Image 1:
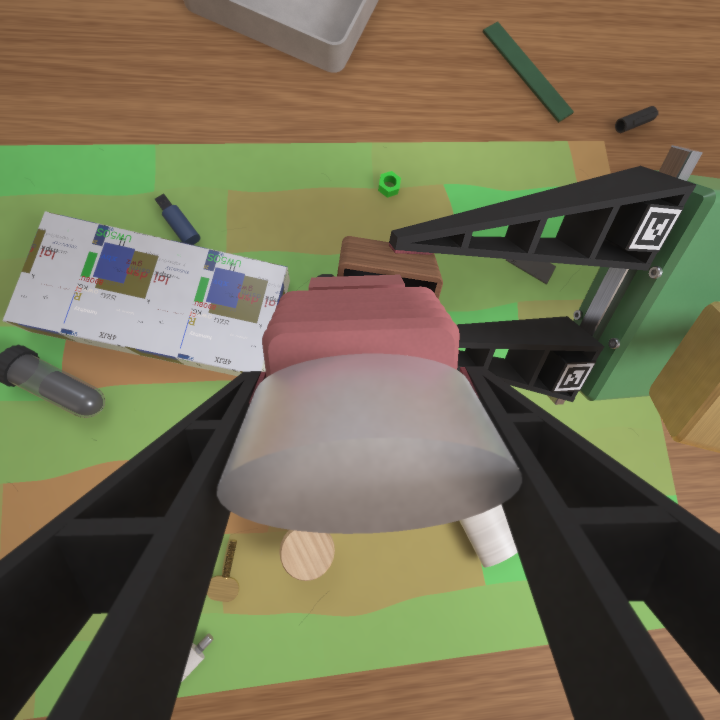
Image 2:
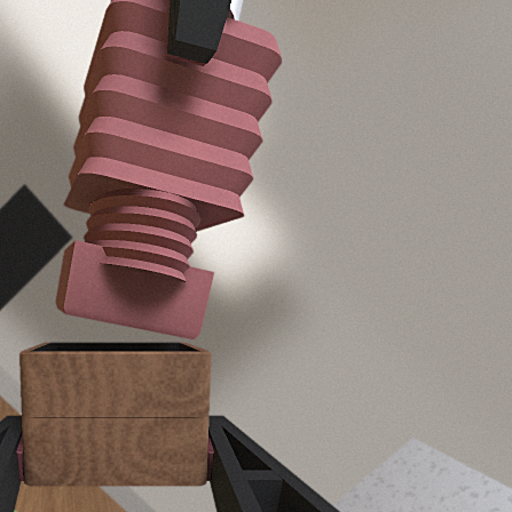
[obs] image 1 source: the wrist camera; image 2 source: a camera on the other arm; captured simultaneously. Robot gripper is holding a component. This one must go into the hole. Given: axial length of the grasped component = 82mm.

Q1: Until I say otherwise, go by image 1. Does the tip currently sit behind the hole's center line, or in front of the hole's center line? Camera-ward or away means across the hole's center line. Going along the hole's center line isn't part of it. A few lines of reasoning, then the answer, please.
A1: Image 1: tip at (356, 317), hole at (382, 316)
Image 2: tip at (119, 322), hole at (115, 346)
Let g be the gap along the axis, d the offset away from image 1's camera, and s the offset to the right in image 1
s ≈ -8.4 mm
In image 1 it looks -0.2 mm out along the axis: 0.49 g + 0.87 d + 0.05 s = -0.2
In image 2 it looks 5.0 mm out along the axis: 1.0 g - 0.01 d - 0.06 s = 5.0
Solving: g = 4.5 mm, d = -2.3 mm
Answer: In front
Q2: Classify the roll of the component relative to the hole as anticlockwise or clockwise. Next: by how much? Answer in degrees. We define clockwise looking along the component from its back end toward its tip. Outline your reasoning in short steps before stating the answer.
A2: Across its tip, its midline runs from (316, 318) to (397, 315)
Matched to the hole, that would run from (316, 311) to (396, 322)
So it's rolled about 10° anticlockwise
Answer: Anticlockwise, 10 deg
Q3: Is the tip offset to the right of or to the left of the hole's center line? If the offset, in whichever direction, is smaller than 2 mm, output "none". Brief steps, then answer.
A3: Tip at (356, 317), hole at (382, 316)
Gap along the axis ≈ 4.6 mm
Pushed straight in, it lands at (357, 310)
Its miss has a component of 25.4 px to the left
Scale that way ≈ 3.03 px/mm
Offset = 25.4 / 3.03 = 8.4 mm
Answer: Left
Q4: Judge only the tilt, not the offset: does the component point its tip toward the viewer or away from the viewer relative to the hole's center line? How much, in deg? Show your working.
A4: Tip at (356, 317)
50 mm back along its center line: (362, 389)
If it were straight, that would be at (351, 424)
The difference has a component of 32.6 px toward the viewer
At about 3.4 px/mm, that's 32.6 / 3.4 = 9.6 mm
Its back end leans asin(9.6 / 50) = 11° that way, so its tip points away from the viewer
Answer: Away, 11 deg
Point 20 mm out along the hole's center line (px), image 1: (384, 349)
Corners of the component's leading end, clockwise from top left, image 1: (313, 278), (397, 275), (396, 352), (319, 355)
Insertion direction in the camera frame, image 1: [0.01, -0.58, 0.81]
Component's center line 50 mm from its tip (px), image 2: (170, 69)
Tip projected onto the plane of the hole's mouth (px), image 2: (119, 343)
